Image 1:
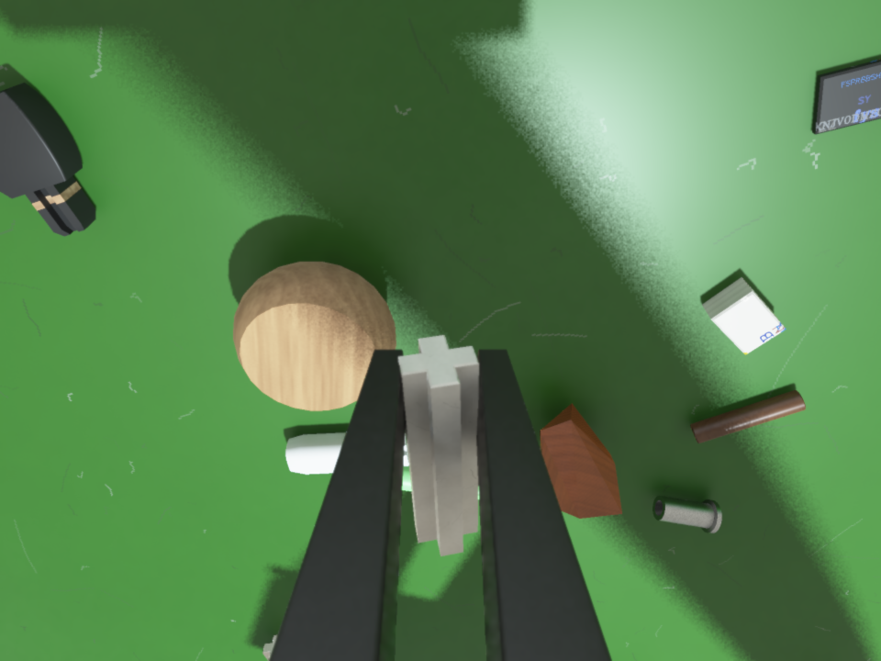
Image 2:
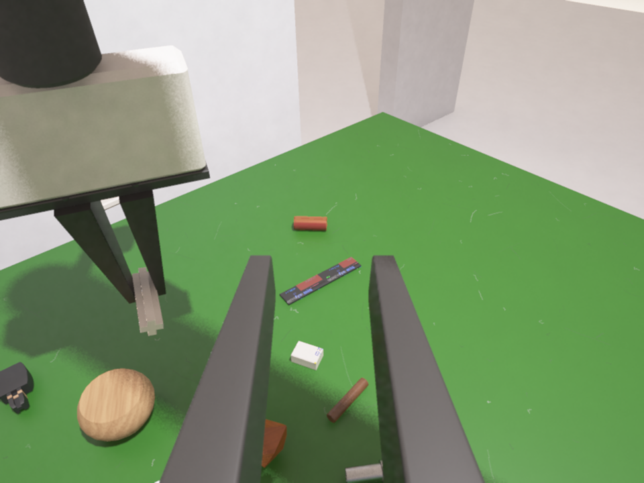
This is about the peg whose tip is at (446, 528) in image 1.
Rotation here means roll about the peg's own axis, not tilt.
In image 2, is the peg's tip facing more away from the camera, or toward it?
toward
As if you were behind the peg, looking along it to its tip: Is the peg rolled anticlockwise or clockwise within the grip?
anticlockwise
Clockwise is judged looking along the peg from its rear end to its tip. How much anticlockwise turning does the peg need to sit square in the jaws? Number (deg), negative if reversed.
-11
